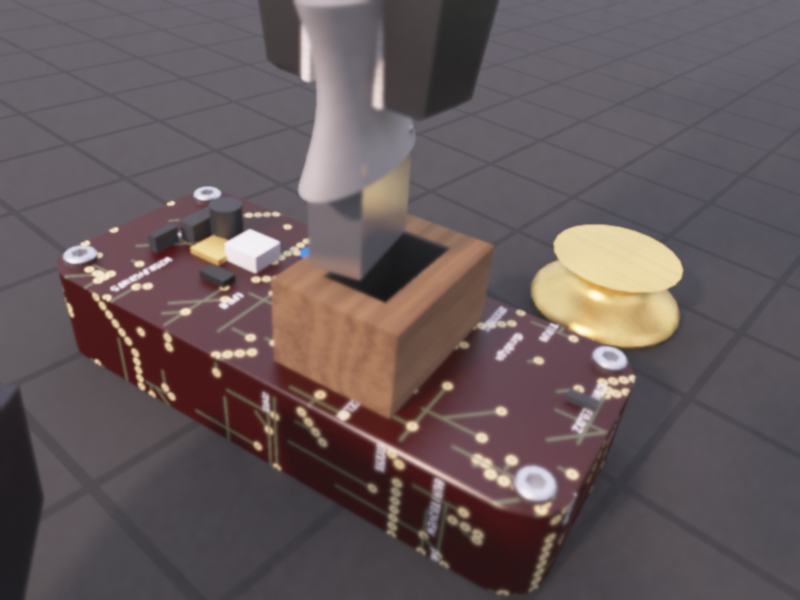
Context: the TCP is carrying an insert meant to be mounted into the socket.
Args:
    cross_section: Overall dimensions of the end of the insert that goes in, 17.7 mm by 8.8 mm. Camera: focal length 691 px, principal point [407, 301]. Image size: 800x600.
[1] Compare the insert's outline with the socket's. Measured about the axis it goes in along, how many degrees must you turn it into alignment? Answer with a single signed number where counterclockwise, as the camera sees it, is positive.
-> -9 degrees

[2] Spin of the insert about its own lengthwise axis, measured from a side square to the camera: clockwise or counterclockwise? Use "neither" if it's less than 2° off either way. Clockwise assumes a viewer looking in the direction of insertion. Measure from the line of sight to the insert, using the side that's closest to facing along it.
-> clockwise

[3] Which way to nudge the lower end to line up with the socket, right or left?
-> right

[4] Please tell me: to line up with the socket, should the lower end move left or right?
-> right

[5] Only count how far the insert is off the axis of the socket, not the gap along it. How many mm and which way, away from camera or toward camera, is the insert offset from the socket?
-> 1.2 mm toward the camera.

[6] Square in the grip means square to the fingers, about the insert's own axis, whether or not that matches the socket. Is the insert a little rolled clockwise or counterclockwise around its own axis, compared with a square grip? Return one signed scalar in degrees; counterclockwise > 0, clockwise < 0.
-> +15

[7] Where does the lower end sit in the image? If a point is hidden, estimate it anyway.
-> [359, 248]

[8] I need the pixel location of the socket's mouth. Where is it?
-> [389, 261]

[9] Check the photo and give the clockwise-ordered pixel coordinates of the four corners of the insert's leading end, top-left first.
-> [311, 266], [359, 220], [403, 232], [360, 280]

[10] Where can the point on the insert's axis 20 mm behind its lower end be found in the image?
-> [363, 129]

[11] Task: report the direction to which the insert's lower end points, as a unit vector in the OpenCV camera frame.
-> [-0.06, 0.82, 0.57]

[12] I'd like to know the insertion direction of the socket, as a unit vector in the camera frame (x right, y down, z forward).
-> [-0.08, 0.81, 0.58]

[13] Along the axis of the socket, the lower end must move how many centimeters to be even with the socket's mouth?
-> 0.28 cm

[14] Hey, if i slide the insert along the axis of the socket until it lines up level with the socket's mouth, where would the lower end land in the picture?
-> [358, 263]

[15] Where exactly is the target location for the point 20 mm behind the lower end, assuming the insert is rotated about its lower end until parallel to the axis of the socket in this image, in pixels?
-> [365, 130]

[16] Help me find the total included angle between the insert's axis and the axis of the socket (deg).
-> 1°
